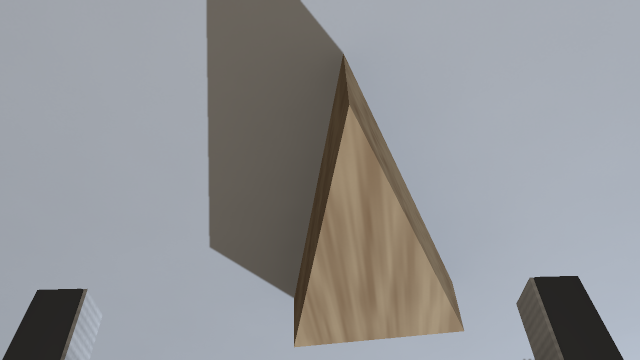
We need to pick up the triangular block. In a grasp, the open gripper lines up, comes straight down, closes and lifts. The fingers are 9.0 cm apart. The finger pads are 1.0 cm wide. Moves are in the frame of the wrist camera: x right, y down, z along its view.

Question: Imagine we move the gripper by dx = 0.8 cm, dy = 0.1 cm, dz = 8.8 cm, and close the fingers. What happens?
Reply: It's held firmly, and lifts cleanly.

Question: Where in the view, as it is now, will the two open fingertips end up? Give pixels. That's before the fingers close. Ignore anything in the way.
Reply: [218, 249] and [454, 243]

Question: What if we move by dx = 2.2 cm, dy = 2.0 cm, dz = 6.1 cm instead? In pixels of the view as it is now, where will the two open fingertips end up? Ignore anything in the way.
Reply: [242, 320] and [515, 312]

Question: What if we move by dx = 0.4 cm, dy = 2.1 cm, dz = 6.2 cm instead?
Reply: [188, 322] and [460, 314]
